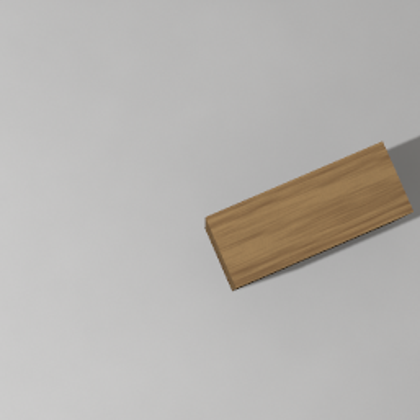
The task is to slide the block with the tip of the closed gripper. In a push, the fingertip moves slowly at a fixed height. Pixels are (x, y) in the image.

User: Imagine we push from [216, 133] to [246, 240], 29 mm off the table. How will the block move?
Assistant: It slides, and turns counterclockwise by about 30° (seen from above).
